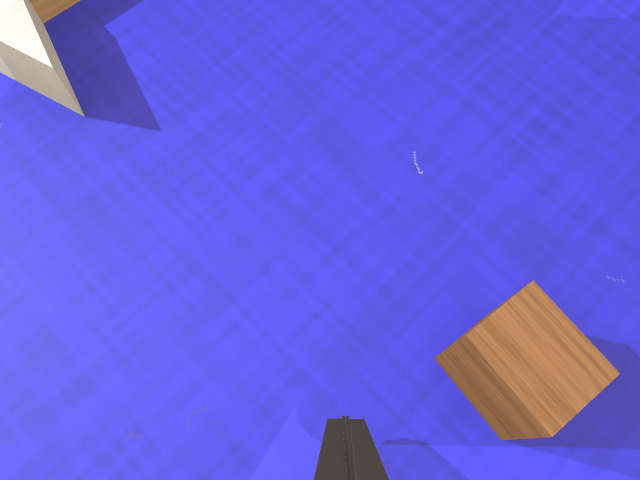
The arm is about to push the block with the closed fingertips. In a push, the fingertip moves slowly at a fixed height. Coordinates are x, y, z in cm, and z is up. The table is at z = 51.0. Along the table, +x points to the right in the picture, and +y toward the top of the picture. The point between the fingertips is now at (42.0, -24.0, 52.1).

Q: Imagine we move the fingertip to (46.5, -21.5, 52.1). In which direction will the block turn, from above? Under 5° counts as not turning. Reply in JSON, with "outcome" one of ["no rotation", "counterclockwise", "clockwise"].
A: {"outcome": "clockwise"}
